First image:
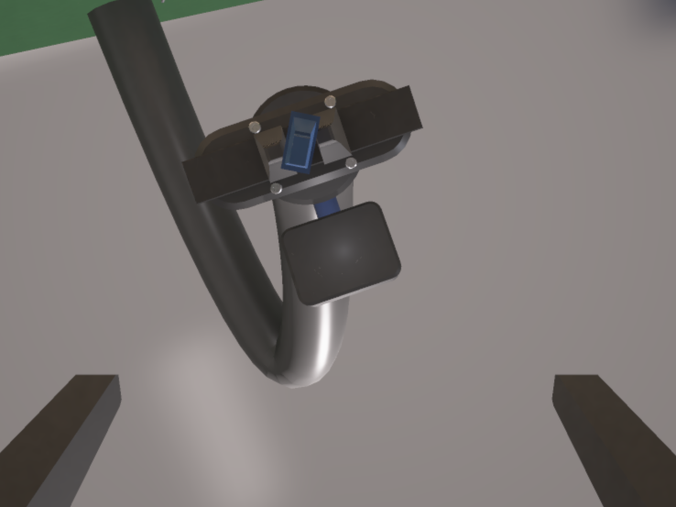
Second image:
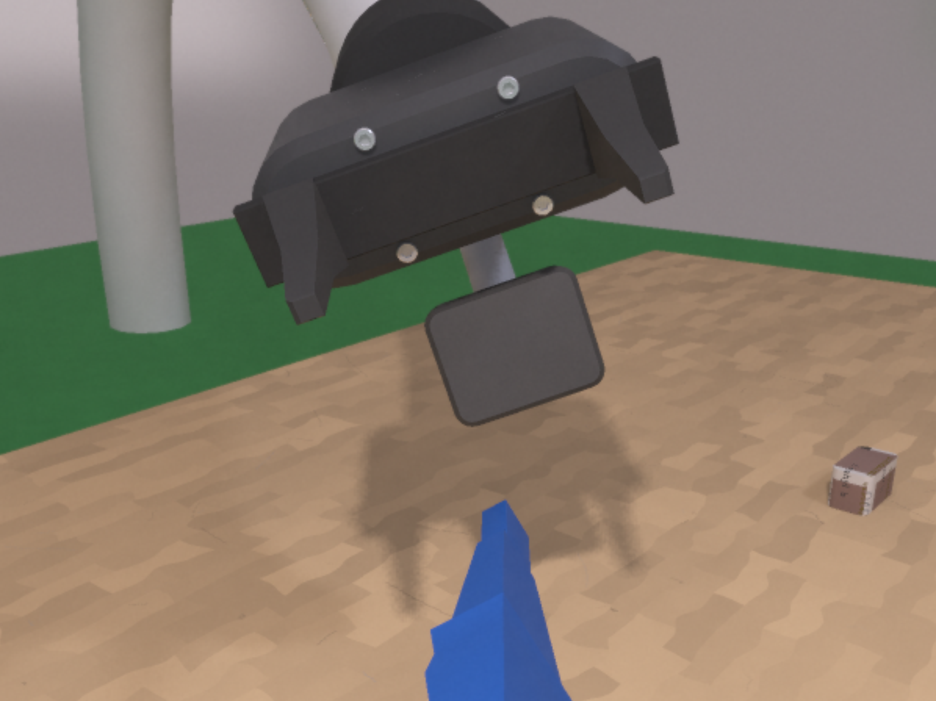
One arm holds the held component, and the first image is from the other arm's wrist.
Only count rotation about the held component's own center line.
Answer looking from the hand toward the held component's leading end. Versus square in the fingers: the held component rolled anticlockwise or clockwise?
anticlockwise
